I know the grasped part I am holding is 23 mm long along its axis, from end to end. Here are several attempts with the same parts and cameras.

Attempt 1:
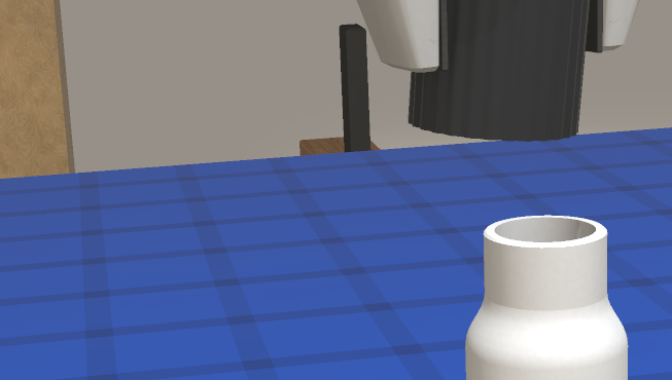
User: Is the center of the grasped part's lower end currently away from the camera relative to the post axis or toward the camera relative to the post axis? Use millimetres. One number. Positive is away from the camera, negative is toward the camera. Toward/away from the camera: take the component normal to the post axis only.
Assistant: +7
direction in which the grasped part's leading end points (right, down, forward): [-0.05, 0.97, 0.24]

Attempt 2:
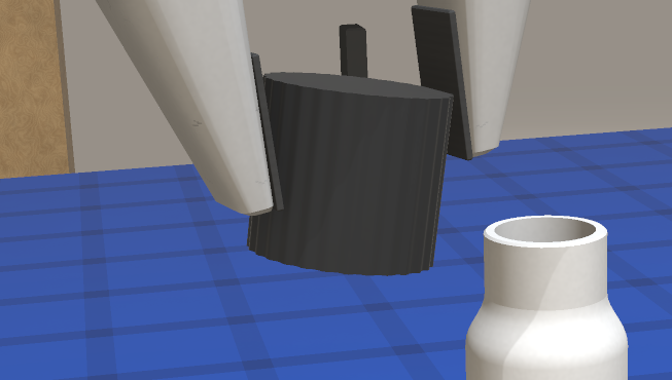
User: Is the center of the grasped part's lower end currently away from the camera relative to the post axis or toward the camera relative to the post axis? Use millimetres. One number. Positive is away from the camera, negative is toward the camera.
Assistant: -18
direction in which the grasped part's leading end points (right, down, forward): [-0.11, 0.97, 0.19]

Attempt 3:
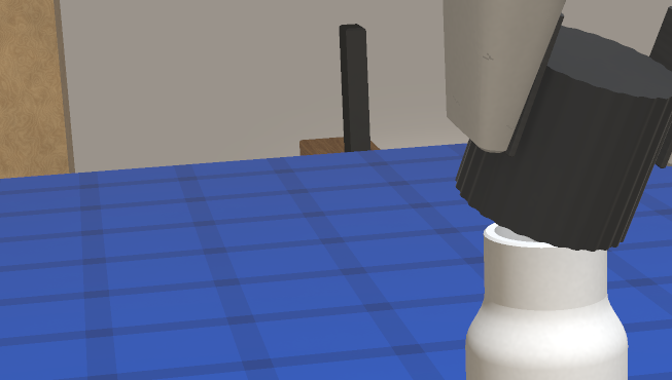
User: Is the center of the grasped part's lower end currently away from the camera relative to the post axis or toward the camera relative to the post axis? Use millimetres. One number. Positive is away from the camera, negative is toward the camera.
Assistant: -5
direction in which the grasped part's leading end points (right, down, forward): [-0.27, 0.87, 0.42]

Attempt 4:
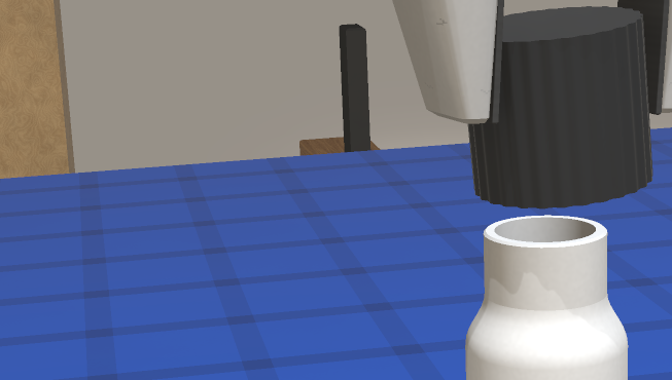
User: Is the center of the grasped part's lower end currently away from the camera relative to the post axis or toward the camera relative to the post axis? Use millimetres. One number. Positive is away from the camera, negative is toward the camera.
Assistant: -3
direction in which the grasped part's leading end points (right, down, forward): [0.12, 0.95, 0.30]

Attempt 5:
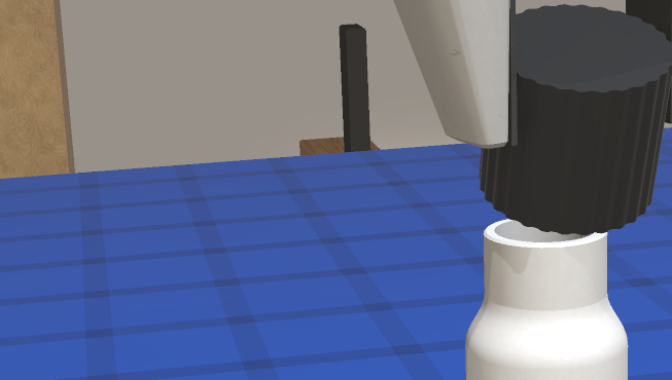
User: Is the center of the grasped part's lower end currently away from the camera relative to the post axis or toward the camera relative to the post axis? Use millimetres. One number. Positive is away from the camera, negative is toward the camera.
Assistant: +2
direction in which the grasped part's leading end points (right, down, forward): [-0.02, 0.81, 0.59]

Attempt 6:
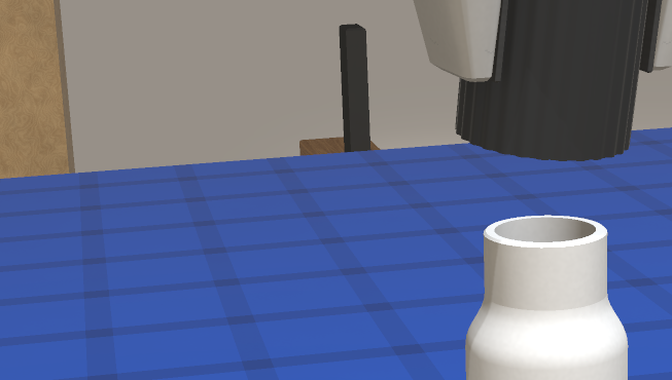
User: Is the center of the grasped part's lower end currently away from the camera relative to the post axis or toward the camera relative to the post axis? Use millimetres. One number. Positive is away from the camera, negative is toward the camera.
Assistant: +2
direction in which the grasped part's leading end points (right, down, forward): [-0.06, 0.94, 0.34]

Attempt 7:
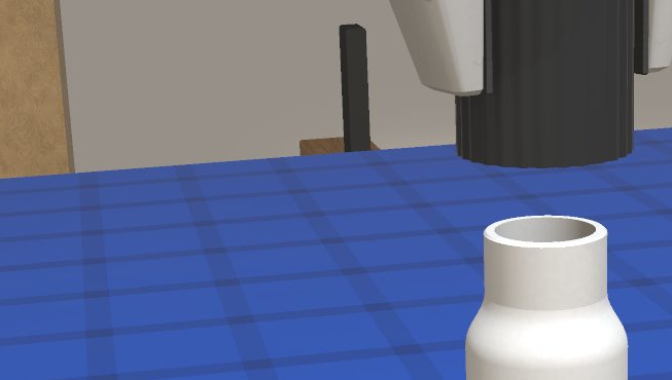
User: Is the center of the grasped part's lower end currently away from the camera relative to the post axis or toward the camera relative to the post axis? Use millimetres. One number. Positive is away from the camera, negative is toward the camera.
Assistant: 0
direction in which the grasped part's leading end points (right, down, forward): [0.04, 0.97, 0.26]

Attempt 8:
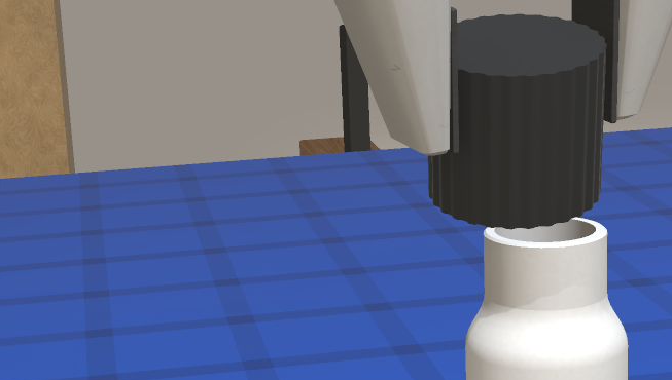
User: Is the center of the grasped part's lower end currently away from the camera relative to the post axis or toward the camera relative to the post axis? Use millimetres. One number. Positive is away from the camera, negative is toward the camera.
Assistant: +3
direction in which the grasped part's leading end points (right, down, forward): [0.04, 0.88, 0.47]
